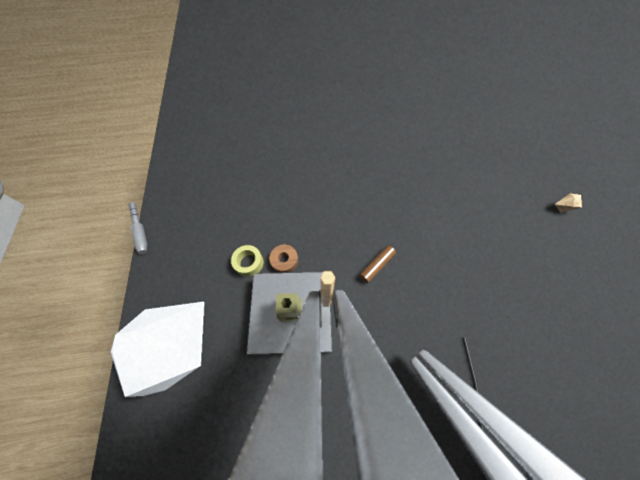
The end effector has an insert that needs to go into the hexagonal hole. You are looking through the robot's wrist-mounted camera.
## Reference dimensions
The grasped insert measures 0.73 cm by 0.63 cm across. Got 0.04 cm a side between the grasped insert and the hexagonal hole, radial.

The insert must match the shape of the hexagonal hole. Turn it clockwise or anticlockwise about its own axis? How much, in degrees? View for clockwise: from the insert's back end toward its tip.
0°
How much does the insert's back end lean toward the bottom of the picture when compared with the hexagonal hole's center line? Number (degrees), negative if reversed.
0
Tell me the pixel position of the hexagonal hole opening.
(286,303)
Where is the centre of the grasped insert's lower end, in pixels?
(326,302)
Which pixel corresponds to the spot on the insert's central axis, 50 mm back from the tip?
(327,281)
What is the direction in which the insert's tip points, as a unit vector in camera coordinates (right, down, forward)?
[0.00, 0.43, 0.90]
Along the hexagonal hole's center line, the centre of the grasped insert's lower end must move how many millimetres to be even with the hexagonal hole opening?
Can't tell exactly when looking along the axis: about 0 to 11 mm. A side view would help.
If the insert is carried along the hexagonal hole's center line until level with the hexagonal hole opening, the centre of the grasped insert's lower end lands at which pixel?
(325,304)
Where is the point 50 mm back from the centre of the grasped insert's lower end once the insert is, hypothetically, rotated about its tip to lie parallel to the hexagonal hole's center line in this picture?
(327,281)
